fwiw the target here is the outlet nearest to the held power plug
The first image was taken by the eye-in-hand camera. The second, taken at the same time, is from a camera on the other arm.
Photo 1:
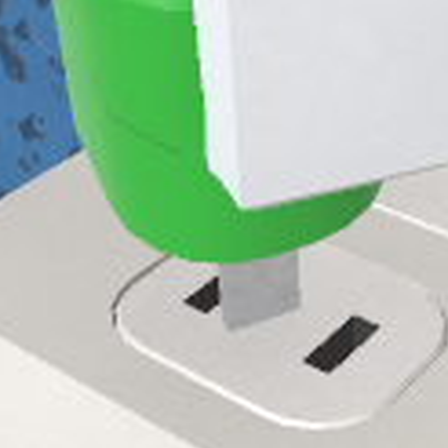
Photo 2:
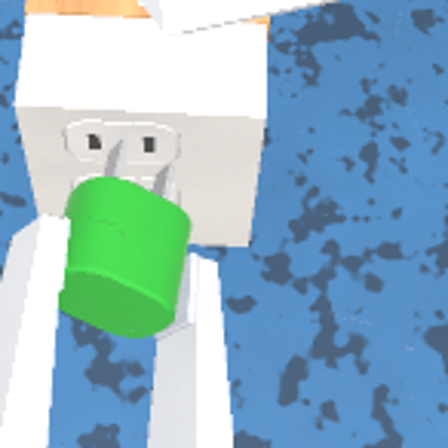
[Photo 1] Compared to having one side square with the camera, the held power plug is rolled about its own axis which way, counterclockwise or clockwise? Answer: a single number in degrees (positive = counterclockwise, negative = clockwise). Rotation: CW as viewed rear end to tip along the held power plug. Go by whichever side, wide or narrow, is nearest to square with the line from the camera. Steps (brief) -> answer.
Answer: Across its tip, its midline runs from (198, 274) to (267, 252)
Square to the camera, that would run from (196, 266) to (270, 260)
So it's rolled about 18° counterclockwise
=> 18
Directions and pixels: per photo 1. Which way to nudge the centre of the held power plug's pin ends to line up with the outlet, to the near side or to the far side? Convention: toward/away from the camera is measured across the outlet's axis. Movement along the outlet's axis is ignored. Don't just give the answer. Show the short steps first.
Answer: Photo 1: tip at (233, 263), outlet at (280, 314)
Photo 2: tip at (142, 156), outlet at (122, 143)
Let g be the gap along the axis, d the offset away from photo 1's camera, and s the offset to the right in photo 1
s ≈ -3.9 mm
In photo 1 it looks 4.3 mm out along the axis: 0.78 g + 0.62 d + 0.01 s = 4.3
In photo 2 it looks 5.0 mm across the axis (right is positive): 0.67 d - 0.74 s = 5.0
Solving: g = 3.1 mm, d = 3.2 mm
=> Near side
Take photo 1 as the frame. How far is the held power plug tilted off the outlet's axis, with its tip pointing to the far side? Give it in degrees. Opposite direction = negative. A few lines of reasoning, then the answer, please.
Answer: If it were straight, the held power plug would be seen about 54° from end-on
It's seen about 41° from end-on
Its rear end leans 54 - 41 = 13° to the near side, so its tip points to the far side
=> 13
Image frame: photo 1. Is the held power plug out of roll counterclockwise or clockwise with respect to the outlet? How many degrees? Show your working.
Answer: Across its tip, its midline runs from (198, 274) to (267, 252)
Matched to the outlet, that would run from (210, 286) to (255, 241)
So it's rolled about 31° clockwise
=> Clockwise, 31 degrees
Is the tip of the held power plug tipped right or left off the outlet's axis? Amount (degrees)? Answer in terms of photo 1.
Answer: Right, 2 degrees
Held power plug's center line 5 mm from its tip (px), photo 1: (230, 223)
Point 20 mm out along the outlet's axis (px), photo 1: (279, 108)
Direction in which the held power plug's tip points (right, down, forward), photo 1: [0.06, 0.74, 0.67]
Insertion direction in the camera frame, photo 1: [0.03, 0.87, 0.50]
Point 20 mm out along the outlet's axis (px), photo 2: (115, 224)
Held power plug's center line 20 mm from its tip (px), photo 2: (126, 229)
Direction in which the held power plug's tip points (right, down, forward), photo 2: [0.17, -0.70, 0.70]
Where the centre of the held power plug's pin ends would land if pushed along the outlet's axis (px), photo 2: (143, 144)
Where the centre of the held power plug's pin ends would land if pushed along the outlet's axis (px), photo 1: (234, 291)
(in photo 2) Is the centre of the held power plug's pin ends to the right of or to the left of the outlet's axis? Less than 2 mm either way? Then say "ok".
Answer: Right
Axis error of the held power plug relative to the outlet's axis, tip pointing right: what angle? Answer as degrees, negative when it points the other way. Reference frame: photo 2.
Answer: 7
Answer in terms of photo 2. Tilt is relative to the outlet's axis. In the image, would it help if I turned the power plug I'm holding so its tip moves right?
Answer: No
